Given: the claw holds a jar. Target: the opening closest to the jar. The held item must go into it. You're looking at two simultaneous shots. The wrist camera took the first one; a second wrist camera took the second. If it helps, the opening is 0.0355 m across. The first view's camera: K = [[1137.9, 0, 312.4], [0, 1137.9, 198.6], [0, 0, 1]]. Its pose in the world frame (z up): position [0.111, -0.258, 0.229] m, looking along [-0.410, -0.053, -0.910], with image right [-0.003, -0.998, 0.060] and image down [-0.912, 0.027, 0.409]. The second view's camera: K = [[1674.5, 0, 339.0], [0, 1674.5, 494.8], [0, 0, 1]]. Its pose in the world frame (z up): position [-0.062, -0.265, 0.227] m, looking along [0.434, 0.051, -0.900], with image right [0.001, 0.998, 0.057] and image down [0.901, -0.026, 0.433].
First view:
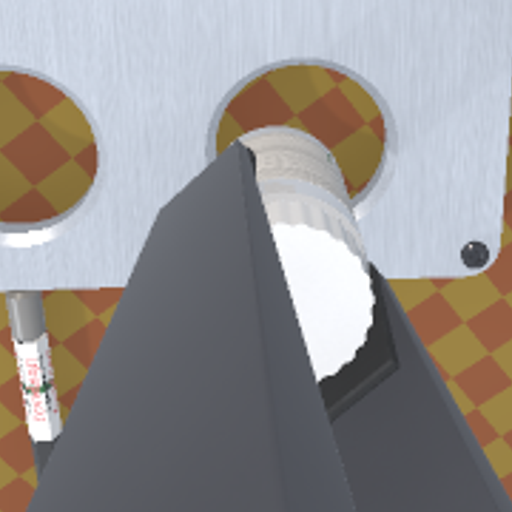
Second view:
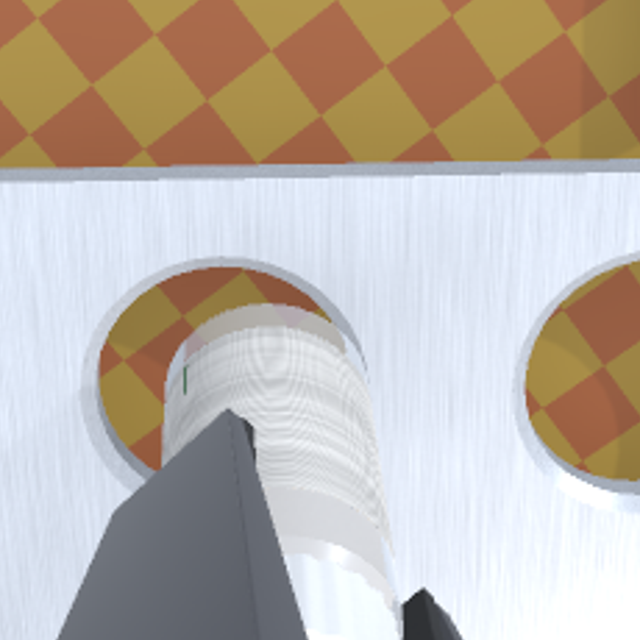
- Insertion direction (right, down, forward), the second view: [-0.06, -0.43, 0.90]
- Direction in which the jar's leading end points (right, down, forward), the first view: [-0.05, -0.26, 0.96]
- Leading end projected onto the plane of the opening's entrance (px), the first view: (275, 173)
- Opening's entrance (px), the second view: (225, 395)
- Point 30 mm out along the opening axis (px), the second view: (224, 490)
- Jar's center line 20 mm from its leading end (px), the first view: (279, 217)
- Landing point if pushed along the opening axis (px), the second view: (265, 362)

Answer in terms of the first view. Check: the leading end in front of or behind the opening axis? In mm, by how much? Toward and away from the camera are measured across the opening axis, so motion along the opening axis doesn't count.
4.2 mm behind

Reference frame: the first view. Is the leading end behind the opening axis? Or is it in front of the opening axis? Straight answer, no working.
Behind
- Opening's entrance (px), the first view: (302, 151)
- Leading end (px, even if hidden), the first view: (276, 189)
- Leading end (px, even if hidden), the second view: (266, 385)
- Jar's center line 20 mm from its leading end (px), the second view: (271, 470)

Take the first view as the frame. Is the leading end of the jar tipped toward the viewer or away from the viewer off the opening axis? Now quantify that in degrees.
9° away

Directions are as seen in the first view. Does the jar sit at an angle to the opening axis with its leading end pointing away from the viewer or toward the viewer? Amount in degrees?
9° away
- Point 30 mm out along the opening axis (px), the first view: (311, 213)
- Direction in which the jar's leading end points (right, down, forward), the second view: [-0.06, -0.57, 0.82]

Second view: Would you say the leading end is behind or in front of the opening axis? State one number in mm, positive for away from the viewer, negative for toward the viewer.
-4.7
